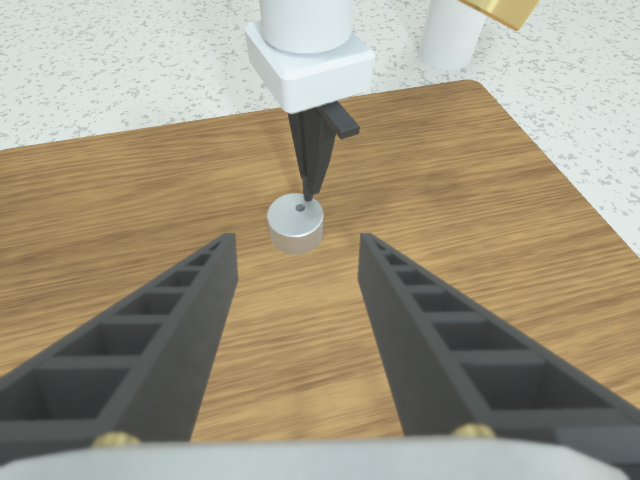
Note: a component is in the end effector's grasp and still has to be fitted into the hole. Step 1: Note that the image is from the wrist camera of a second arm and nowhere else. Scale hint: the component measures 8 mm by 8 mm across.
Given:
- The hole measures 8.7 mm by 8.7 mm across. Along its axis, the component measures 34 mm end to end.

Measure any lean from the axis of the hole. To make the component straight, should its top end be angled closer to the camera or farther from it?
It should be angled farther from the camera.
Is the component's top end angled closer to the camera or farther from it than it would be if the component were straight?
It's angled closer to the camera.
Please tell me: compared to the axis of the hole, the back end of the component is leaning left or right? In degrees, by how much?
Left, 1°
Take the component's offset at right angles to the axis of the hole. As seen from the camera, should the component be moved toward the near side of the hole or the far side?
near
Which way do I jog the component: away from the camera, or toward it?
toward
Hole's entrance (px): [300, 207]
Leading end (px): [308, 198]
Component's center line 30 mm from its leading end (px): [307, 176]
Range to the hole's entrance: 32.4 cm
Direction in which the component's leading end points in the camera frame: [0.02, 0.50, 0.86]
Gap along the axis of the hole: 2.0 mm
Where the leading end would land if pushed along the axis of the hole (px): [308, 199]
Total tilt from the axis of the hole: 5°
